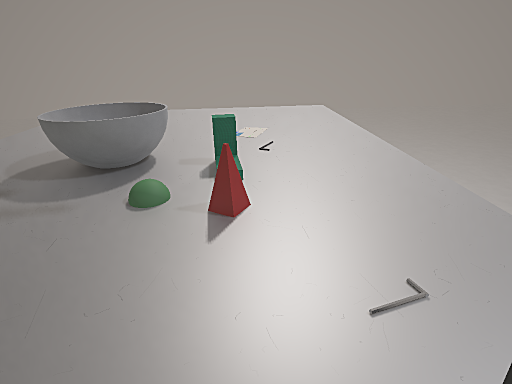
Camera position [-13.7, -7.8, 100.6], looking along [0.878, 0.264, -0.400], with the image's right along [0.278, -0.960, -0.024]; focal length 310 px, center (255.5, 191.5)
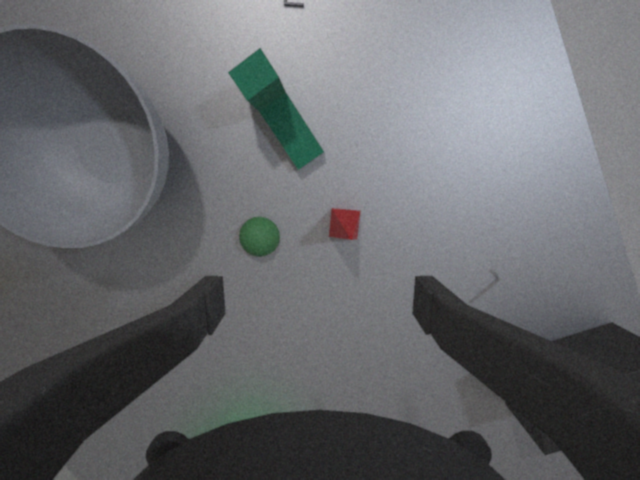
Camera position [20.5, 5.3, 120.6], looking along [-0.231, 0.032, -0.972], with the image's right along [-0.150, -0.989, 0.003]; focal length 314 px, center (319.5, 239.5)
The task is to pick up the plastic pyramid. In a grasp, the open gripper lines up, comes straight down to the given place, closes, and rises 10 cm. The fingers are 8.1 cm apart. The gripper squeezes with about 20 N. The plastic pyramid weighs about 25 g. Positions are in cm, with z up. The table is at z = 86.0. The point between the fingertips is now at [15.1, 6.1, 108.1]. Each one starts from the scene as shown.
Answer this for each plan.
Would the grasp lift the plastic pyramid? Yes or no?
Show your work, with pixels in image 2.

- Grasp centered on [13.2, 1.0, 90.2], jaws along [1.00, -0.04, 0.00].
Open fingertips: [369, 191] and [375, 271]
Their height above the table: 4.2 cm
Way in: clear.
Between the pads: nothing. They close 0.7 cm to the side of it.
Answer: No

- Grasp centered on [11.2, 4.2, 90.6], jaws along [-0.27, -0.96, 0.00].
Open fingertips: [303, 252] and [383, 262]
Their height above the table: 4.6 cm
Way in: clear.
Between the pads: nothing. They close 1.0 cm to the side of it.
Answer: No

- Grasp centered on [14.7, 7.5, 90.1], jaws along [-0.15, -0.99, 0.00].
Open fingertips: [264, 227] and [346, 227]
Their height above the table: 4.1 cm
Way in: a finger hits the plastic pyramid at [348, 235].
Answer: No
